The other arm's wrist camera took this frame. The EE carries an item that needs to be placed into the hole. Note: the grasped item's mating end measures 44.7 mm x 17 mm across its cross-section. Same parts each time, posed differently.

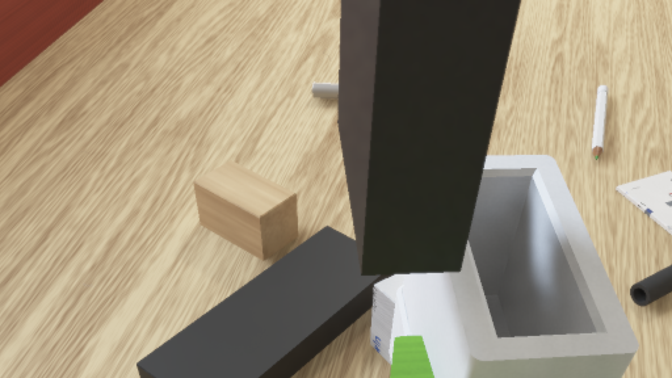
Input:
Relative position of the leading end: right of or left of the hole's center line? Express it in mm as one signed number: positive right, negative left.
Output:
-25.7
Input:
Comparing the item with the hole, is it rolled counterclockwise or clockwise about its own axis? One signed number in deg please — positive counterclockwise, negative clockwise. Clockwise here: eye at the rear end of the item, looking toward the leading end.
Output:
0
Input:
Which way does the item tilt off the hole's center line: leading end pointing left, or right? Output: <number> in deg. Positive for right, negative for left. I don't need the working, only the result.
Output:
0
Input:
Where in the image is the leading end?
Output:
(393, 192)

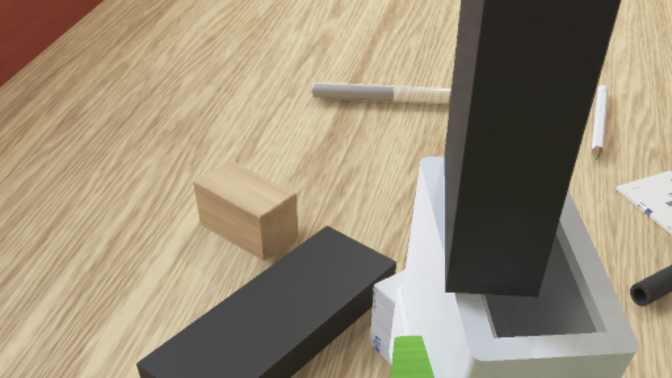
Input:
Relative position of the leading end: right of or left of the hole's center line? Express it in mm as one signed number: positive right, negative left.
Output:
-7.5
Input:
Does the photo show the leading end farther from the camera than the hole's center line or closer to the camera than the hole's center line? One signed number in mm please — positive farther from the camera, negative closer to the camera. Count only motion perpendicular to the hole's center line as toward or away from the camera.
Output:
4.3
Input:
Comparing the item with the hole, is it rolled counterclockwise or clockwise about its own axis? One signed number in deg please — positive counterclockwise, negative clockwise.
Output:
-10
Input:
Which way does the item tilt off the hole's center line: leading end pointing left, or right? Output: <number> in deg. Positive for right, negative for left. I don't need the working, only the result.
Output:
3
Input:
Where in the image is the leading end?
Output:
(486, 219)

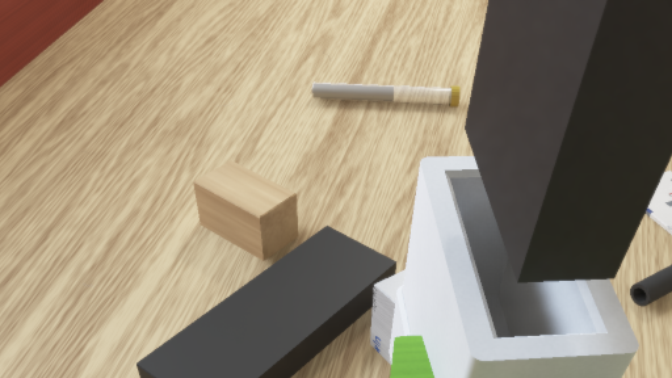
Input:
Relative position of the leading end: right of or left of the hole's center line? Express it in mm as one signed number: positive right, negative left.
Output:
0.0
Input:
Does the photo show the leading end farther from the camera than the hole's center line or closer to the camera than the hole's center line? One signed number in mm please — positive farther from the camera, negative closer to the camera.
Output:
0.0
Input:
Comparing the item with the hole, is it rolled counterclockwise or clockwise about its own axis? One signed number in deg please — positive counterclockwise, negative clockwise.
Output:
0
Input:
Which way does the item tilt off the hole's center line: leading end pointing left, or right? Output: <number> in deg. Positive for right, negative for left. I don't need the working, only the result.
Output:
0
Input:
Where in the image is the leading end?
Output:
(531, 198)

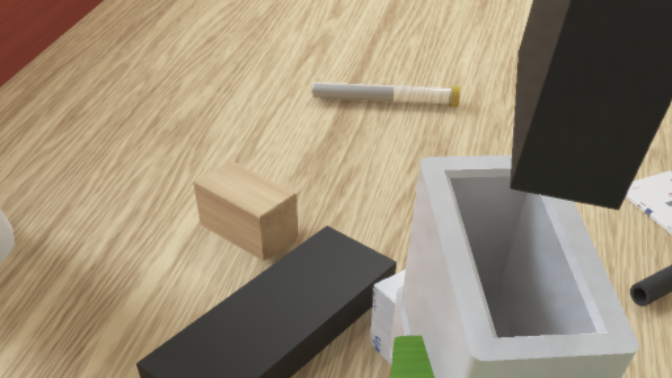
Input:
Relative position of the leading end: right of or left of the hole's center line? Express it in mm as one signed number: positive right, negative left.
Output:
1.3
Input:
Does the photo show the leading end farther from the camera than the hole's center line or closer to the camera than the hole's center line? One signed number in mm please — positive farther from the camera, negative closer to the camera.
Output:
2.8
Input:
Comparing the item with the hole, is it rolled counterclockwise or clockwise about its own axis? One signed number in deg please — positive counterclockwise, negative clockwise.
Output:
-16
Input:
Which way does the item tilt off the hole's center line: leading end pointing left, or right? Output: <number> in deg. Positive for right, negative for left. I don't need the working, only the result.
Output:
-3
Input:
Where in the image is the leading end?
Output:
(561, 124)

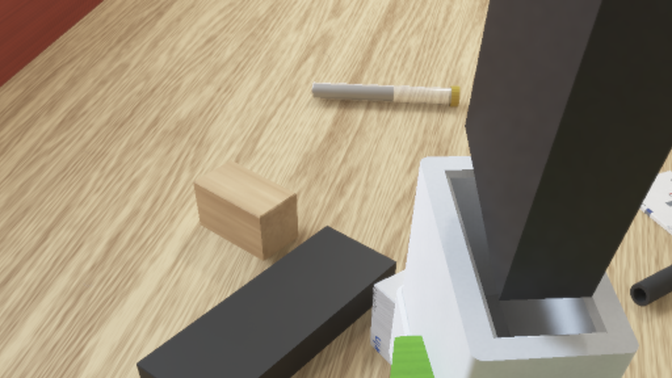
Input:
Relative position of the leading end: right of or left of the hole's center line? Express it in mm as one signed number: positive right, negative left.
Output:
-1.1
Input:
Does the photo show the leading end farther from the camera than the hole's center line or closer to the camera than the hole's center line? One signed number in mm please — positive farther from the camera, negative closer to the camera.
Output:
2.9
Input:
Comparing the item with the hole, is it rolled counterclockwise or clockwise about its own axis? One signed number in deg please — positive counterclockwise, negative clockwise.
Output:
-2
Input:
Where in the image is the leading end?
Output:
(522, 206)
